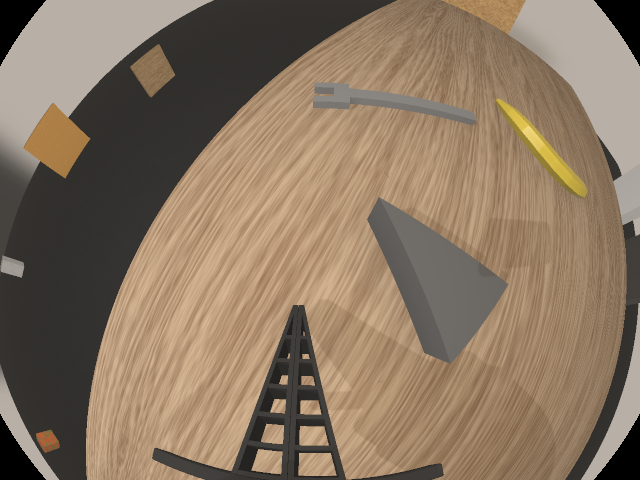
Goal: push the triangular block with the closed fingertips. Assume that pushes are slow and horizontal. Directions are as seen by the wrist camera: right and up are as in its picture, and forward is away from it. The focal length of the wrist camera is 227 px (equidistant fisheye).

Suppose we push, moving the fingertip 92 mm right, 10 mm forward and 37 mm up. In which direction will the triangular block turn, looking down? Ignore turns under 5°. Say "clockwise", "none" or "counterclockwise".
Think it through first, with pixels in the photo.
The push goes from (299, 313) to (446, 245).
In the photo, it goes mostly right.
The center of mass is at (439, 286). Projected to the push's height, it's at (433, 287).
The push's line passes above the center of mass.
Pushing right, above the center of mass, turns it clockwise.
Answer: clockwise
